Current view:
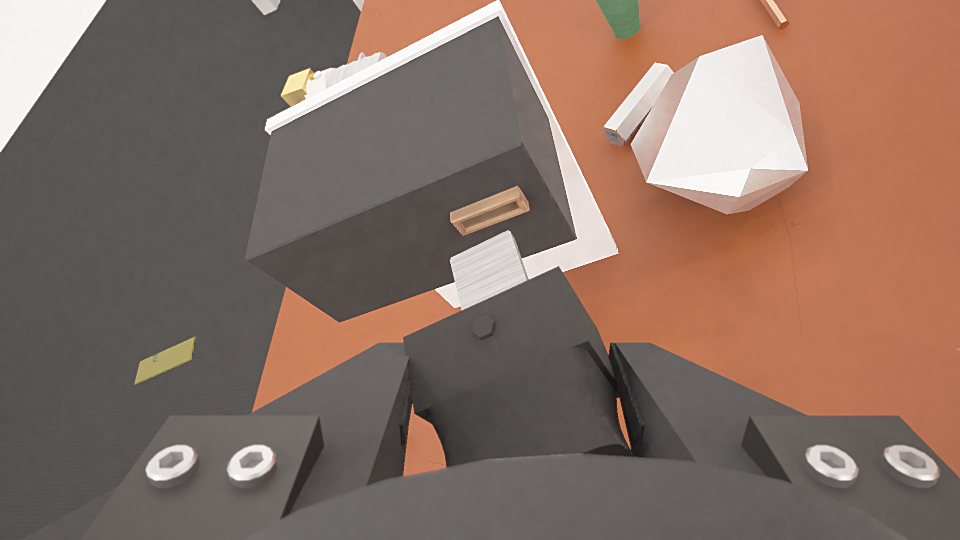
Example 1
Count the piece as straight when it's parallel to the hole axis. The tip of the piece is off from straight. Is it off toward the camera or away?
away
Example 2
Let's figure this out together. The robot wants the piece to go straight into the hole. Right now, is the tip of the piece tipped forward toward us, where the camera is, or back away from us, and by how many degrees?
Back away from us, 2.6 degrees.
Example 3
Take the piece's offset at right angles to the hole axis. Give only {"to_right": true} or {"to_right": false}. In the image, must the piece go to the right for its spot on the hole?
{"to_right": true}
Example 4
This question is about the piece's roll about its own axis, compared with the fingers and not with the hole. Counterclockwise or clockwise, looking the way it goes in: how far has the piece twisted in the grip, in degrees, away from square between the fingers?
counterclockwise, 25.4 degrees
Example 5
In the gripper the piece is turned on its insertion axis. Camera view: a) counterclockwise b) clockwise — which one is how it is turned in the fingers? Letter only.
a
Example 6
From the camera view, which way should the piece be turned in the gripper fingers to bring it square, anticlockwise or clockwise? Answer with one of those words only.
clockwise
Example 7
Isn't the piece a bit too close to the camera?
Yes
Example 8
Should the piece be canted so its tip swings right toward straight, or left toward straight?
Right
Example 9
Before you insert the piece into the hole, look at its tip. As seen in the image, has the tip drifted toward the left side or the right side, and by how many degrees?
The left side, 7.7 degrees
